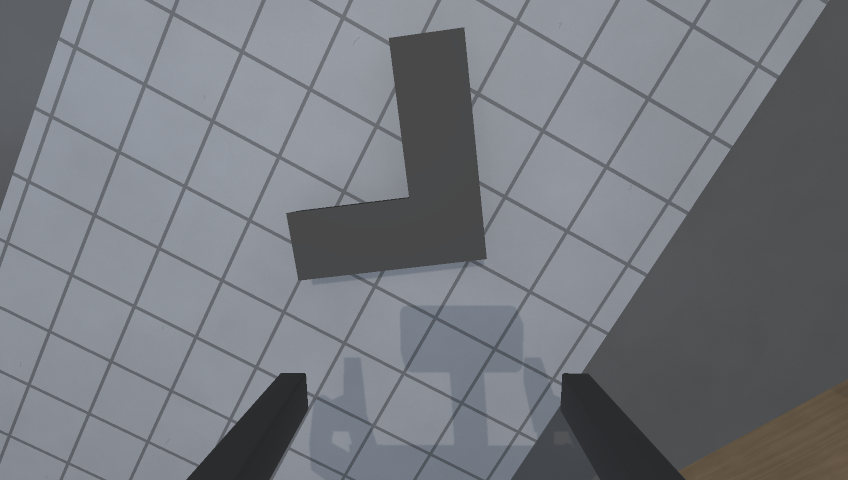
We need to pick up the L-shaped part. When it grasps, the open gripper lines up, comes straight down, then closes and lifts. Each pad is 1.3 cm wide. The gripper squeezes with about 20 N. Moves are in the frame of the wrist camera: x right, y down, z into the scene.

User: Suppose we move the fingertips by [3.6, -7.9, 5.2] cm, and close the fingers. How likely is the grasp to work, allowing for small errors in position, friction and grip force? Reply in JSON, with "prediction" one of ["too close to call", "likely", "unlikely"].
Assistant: {"prediction": "unlikely"}

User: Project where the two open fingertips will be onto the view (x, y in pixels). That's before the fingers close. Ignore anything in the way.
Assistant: [425, 167] and [597, 165]

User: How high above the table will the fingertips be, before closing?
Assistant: 0.4 cm

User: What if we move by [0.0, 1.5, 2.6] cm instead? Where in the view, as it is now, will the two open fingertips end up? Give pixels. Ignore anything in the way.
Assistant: [330, 402] and [535, 402]

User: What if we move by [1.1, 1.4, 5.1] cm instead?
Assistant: [369, 374] and [541, 374]
